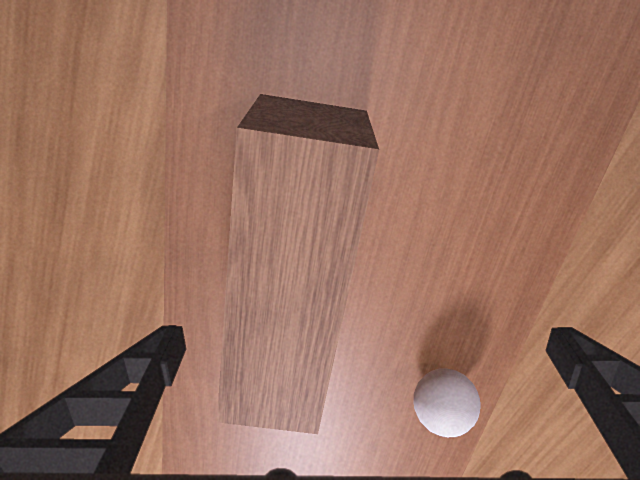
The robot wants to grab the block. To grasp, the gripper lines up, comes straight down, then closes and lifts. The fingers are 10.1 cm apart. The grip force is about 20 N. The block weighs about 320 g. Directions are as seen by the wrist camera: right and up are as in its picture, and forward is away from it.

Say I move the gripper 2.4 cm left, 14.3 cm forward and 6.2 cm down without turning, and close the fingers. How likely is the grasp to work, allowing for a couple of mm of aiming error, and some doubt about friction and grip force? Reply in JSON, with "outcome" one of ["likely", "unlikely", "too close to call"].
{"outcome": "unlikely"}

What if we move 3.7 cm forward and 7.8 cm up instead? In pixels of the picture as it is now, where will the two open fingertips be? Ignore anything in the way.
(214, 99) and (497, 98)

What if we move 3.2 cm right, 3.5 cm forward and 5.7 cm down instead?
(303, 475) and (589, 478)

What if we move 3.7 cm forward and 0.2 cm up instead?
(214, 311) and (497, 312)

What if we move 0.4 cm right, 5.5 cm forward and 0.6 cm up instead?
(235, 293) and (490, 294)

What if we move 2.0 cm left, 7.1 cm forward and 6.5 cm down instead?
(184, 453) and (419, 456)

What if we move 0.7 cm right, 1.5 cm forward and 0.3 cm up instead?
(222, 318) and (548, 319)
